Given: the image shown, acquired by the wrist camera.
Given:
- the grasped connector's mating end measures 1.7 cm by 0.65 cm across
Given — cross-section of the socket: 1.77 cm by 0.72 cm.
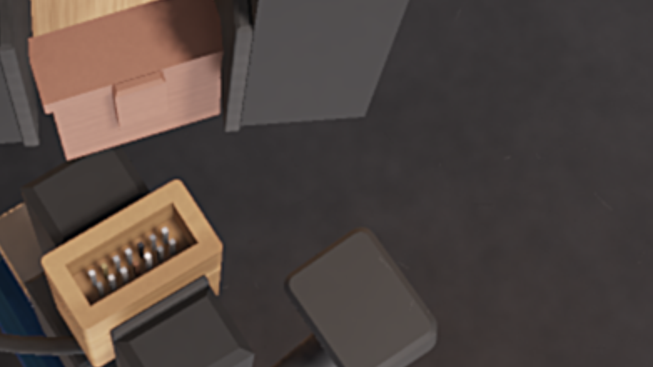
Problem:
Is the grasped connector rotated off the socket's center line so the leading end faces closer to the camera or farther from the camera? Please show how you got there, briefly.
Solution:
Leading end at (134, 110)
10 mm back along its center line: (129, 72)
If it were straight, that would be at (131, 68)
The difference has a component of 3.3 px closer to the camera
At about 9.23 px/mm, that's 3.3 / 9.23 = 0.4 mm
Its rear end leans asin(0.4 / 10) = 2° that way, so its leading end points farther from the camera
So: farther

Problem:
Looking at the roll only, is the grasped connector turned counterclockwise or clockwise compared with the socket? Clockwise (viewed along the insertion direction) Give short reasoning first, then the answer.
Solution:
Across its leading end, its midline runs from (59, 133) to (210, 87)
Matched to the socket, that would run from (67, 150) to (202, 70)
So it's rolled about 14° clockwise
So: clockwise

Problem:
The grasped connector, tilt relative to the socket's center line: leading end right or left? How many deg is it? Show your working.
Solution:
Leading end at (134, 110)
10 mm back along its center line: (129, 72)
If it were straight, that would be at (131, 68)
The difference has a component of 1.5 px left
At about 9.98 px/mm, that's 1.5 / 9.98 = 0.2 mm
Its rear end leans asin(0.2 / 10) = 1° that way, so its leading end points right
So: right, 1 deg

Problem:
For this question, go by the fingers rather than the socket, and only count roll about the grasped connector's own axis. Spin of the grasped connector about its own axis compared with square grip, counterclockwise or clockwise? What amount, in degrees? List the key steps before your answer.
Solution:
Across its leading end, its midline runs from (59, 133) to (210, 87)
Square in the fingers, that would run from (56, 117) to (213, 103)
So it's rolled about 13° counterclockwise
So: counterclockwise, 13 deg

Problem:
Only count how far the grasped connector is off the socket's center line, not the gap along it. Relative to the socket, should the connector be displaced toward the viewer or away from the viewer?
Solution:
Toward the viewer

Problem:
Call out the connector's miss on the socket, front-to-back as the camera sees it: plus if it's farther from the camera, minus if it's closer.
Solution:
+1.7 mm
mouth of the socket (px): (131, 254)
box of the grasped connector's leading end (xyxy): [51, 60, 219, 161]
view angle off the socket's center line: 18 deg
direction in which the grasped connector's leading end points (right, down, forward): [0.06, 0.17, 0.98]
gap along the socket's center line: 43.7 mm
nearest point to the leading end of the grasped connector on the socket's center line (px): (115, 127)
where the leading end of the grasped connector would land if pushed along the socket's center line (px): (146, 240)
